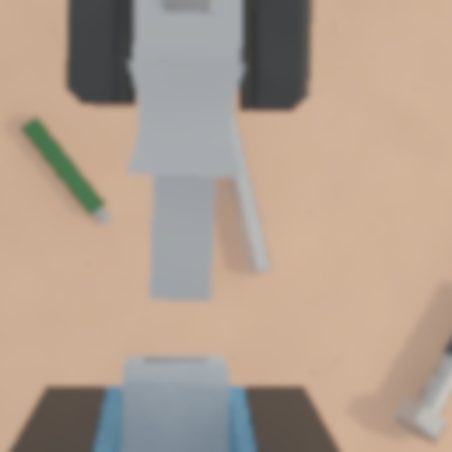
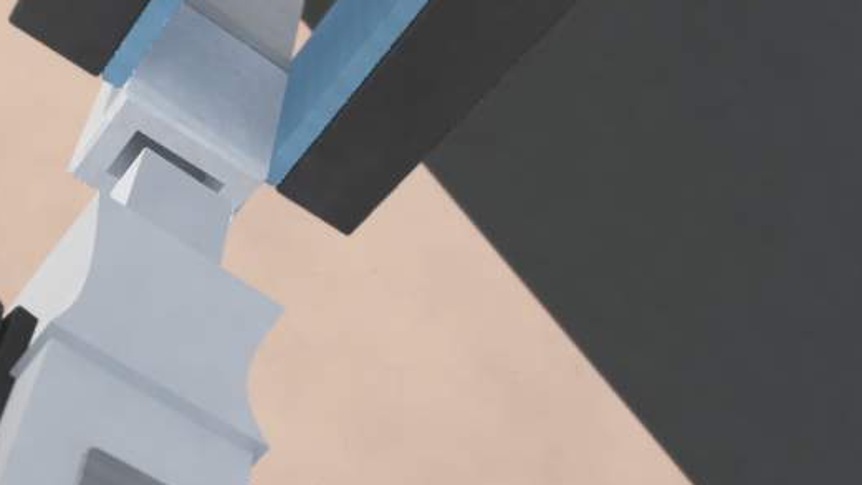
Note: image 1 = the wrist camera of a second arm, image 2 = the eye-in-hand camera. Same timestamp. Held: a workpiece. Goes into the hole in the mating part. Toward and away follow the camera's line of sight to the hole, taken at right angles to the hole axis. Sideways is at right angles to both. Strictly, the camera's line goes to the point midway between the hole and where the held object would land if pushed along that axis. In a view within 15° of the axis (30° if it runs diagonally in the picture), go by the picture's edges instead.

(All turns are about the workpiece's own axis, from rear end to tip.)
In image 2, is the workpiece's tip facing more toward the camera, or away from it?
Away
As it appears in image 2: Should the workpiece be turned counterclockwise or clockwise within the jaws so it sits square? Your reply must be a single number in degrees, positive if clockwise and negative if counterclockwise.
+9.2
